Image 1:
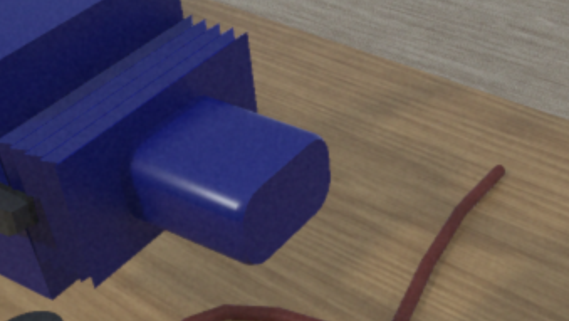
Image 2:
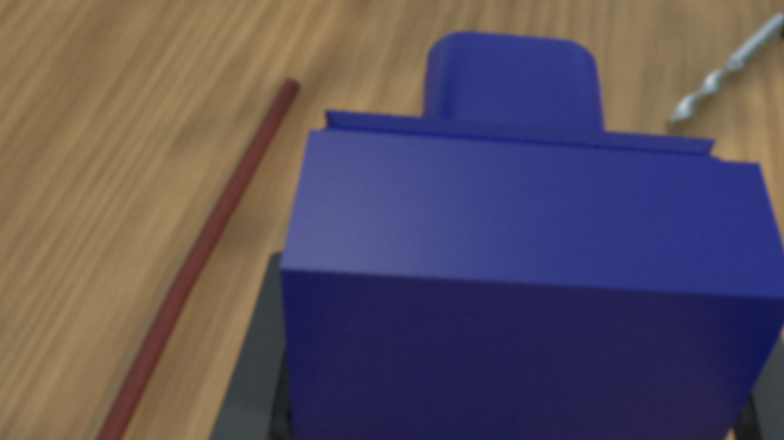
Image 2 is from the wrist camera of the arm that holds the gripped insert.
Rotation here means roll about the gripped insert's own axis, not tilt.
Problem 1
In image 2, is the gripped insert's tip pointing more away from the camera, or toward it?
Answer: Away
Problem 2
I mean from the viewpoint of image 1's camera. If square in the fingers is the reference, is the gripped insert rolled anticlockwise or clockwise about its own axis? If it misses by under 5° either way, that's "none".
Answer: Anticlockwise
